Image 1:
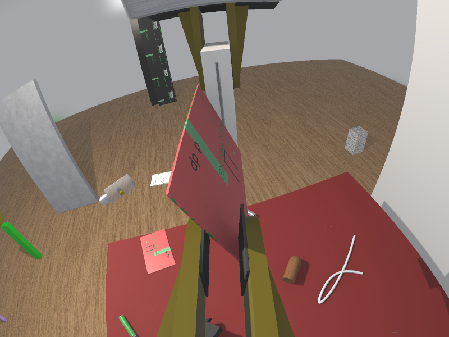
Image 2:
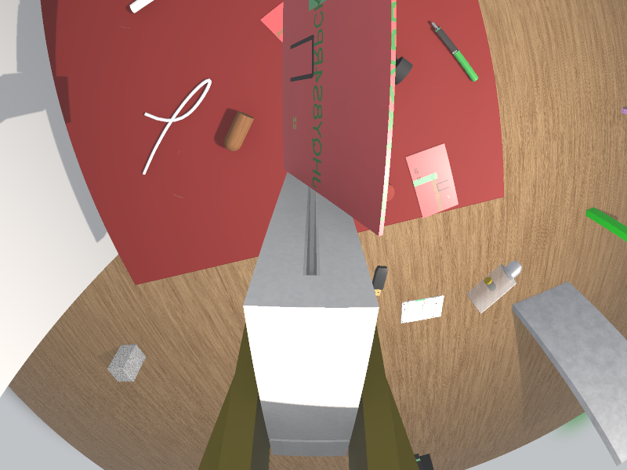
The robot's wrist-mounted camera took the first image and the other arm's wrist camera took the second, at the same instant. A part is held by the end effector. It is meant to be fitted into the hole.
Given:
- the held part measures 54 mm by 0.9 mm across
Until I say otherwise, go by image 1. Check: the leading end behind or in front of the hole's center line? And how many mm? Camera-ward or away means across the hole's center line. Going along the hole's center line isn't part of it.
9 mm behind
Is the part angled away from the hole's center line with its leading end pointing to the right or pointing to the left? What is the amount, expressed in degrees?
0 degrees
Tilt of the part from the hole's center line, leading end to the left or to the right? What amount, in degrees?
0 degrees
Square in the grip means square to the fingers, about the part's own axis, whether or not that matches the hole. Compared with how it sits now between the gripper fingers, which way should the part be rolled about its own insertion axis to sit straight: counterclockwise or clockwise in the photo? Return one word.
clockwise
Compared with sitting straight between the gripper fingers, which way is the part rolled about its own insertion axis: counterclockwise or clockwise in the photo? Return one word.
counterclockwise
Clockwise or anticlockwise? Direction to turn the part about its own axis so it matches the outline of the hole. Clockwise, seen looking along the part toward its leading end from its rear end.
Clockwise
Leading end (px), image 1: (220, 120)
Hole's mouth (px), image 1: (221, 106)
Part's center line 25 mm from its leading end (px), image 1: (220, 141)
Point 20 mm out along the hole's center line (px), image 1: (221, 121)
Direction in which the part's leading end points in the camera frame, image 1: [-0.01, -0.64, 0.77]
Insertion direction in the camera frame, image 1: [-0.01, -0.64, 0.77]
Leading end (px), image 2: (318, 192)
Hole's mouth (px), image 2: (312, 205)
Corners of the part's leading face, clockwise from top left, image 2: (284, 170), (287, 170), (378, 233), (374, 233)
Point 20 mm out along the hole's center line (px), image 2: (313, 113)
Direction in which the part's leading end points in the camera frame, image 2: [-0.01, 0.90, 0.44]
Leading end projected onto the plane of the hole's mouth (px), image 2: (318, 193)
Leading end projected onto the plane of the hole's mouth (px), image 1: (220, 120)
